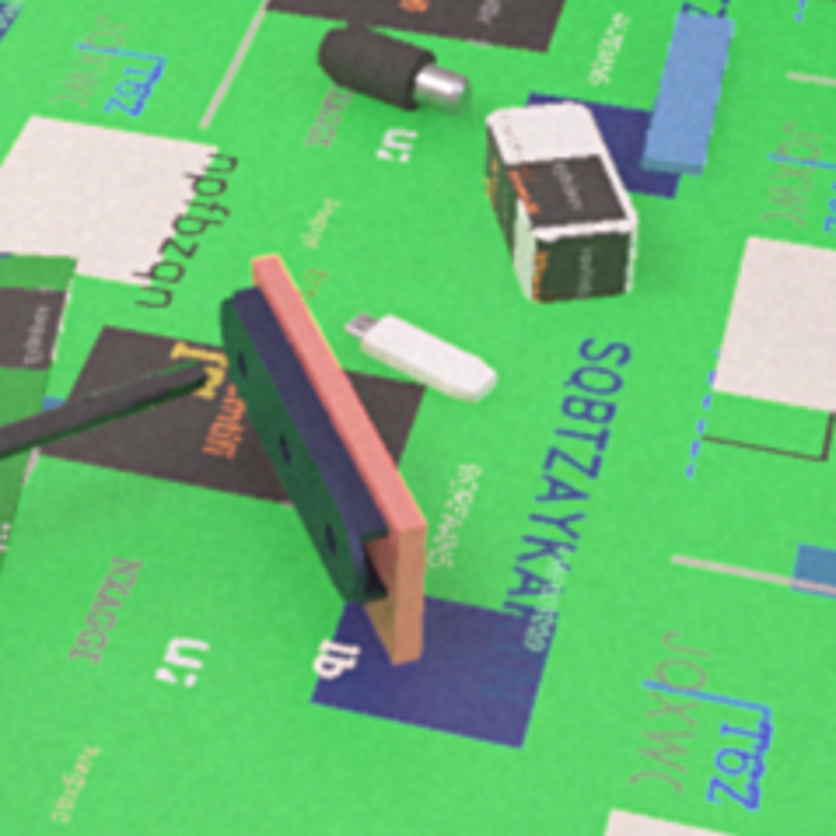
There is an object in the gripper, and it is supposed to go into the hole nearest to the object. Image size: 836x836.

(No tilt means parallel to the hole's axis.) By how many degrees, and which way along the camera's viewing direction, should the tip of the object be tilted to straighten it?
7° toward the camera

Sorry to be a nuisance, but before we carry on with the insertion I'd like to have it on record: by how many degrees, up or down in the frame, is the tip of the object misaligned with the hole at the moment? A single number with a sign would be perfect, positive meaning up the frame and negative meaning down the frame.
+6°
